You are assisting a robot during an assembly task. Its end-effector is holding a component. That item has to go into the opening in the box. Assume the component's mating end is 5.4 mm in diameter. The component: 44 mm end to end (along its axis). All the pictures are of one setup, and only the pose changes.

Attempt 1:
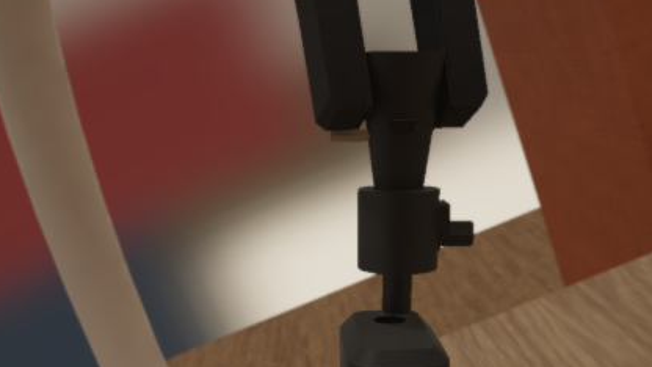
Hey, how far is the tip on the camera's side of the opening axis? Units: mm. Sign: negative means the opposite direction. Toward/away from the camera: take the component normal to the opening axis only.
-0.5
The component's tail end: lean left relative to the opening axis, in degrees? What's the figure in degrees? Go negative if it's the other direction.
0
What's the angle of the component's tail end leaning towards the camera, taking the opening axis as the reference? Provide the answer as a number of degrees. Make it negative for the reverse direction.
0
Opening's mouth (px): (389, 319)

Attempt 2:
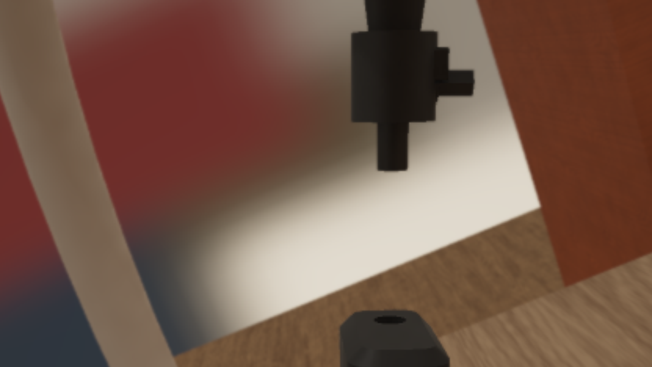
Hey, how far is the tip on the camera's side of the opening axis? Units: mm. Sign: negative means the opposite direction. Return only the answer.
0.0
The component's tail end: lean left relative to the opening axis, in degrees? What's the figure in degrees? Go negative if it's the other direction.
0
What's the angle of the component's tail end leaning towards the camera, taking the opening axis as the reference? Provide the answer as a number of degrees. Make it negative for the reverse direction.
0
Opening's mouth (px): (389, 319)

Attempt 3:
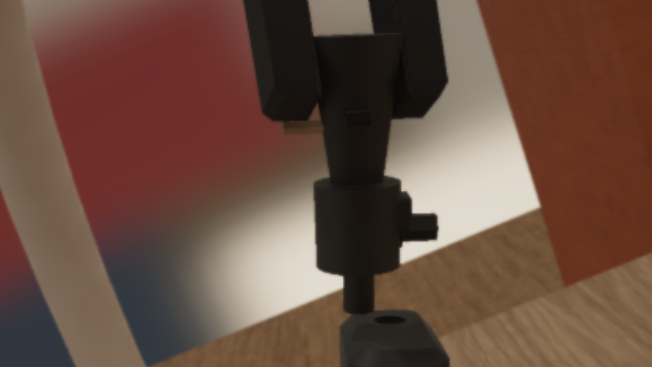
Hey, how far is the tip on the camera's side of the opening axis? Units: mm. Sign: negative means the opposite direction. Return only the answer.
8.1
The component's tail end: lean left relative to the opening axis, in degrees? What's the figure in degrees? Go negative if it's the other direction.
1
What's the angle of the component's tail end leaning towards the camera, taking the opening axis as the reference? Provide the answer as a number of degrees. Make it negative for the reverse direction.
5
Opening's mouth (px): (389, 319)

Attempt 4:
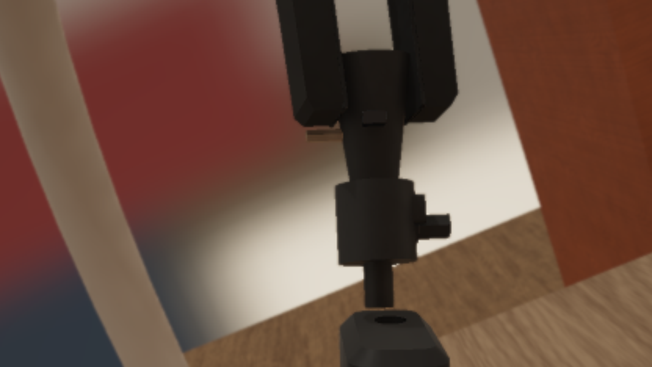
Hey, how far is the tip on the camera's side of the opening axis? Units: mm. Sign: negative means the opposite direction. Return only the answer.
0.8
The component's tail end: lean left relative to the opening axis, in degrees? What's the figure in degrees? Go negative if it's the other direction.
3
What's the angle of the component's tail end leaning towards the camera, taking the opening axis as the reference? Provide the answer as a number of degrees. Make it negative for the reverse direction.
-15
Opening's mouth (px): (389, 319)

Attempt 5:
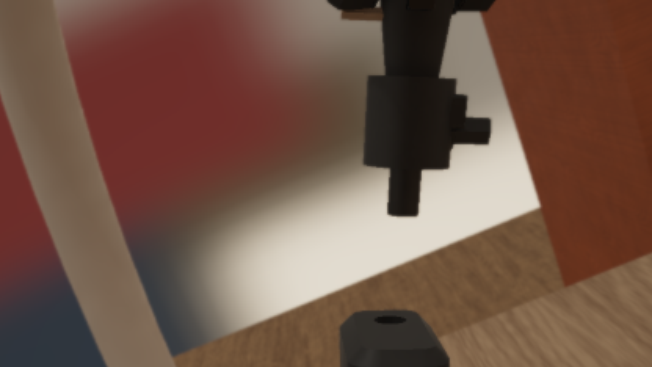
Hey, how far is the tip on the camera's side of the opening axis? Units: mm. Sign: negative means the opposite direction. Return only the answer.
6.2
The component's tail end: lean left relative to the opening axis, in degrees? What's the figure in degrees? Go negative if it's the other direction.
-3
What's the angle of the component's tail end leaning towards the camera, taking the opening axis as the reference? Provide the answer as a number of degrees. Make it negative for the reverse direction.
0
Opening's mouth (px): (389, 319)

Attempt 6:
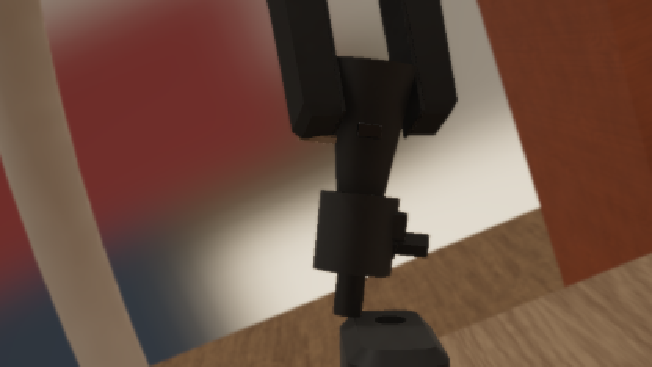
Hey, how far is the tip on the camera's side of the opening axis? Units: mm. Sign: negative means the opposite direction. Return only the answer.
-1.5
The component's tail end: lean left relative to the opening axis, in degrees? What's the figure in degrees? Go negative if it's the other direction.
-6
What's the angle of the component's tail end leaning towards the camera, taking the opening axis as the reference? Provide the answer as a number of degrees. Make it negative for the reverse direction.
-6
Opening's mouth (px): (389, 319)

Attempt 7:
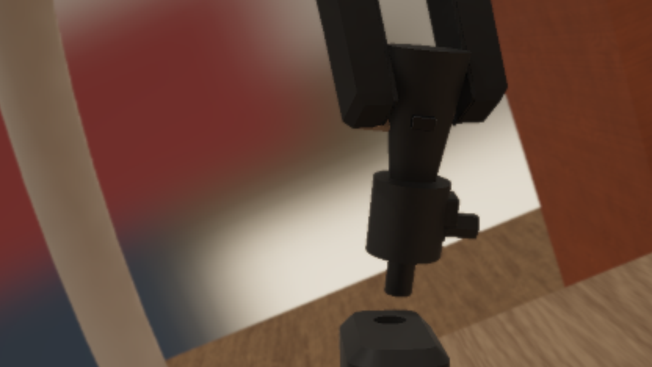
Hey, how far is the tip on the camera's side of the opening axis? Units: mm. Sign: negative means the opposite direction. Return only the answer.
-10.8
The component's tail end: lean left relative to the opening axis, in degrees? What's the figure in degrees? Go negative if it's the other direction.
-6
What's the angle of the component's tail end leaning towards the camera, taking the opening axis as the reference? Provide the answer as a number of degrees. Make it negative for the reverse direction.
7
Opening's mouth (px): (389, 319)
